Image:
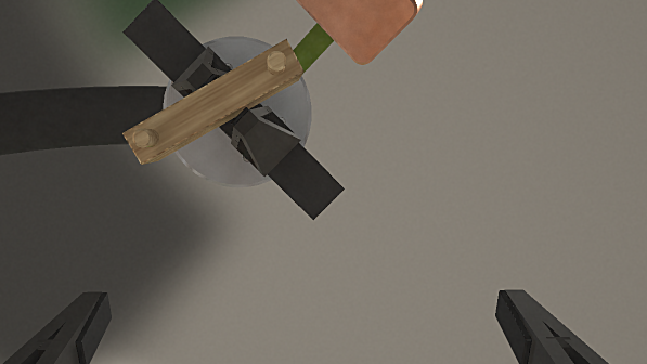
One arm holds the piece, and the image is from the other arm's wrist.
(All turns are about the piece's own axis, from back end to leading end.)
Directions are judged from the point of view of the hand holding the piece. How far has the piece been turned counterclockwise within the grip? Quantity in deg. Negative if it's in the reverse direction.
16

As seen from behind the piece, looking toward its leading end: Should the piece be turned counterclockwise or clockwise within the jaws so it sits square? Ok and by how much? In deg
clockwise, 16 degrees

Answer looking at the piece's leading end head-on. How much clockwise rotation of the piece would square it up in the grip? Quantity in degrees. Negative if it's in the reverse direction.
-16

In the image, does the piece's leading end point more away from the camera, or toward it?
toward

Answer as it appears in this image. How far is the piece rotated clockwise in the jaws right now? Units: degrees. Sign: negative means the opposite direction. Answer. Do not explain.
16
